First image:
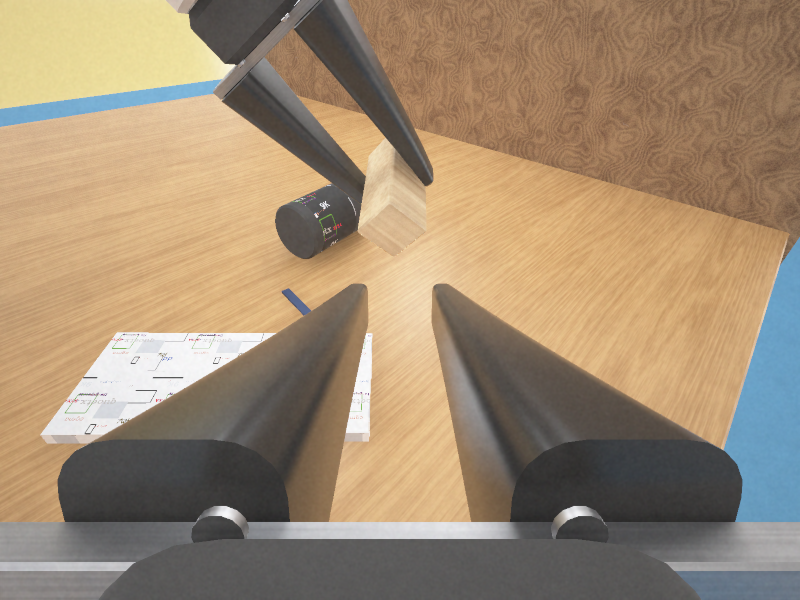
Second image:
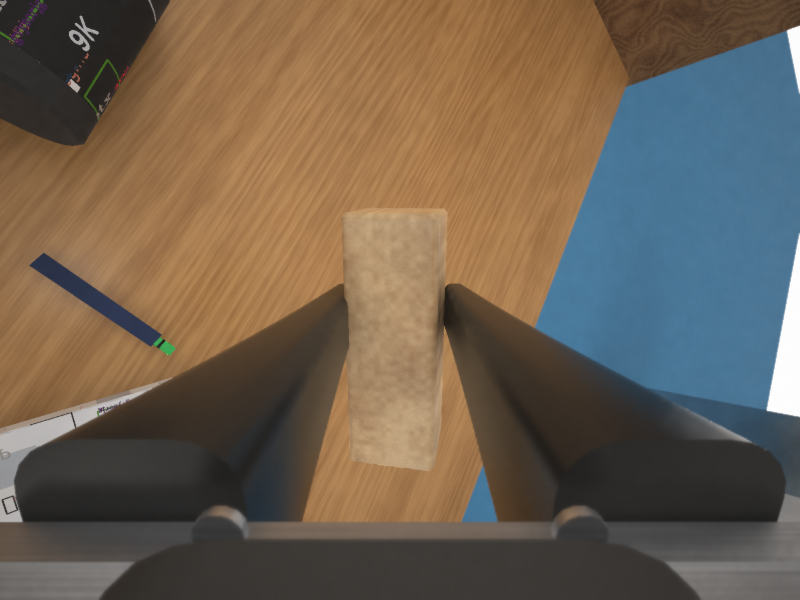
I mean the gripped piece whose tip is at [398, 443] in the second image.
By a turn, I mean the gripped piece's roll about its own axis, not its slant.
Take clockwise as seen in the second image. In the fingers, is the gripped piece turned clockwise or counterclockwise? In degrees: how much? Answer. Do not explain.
11° clockwise

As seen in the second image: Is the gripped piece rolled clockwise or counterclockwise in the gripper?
clockwise

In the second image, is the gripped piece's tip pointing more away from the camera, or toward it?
away

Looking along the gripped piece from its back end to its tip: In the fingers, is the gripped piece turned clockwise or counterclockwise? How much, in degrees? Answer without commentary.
11° clockwise

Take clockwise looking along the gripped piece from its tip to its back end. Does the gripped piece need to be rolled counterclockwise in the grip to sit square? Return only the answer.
no
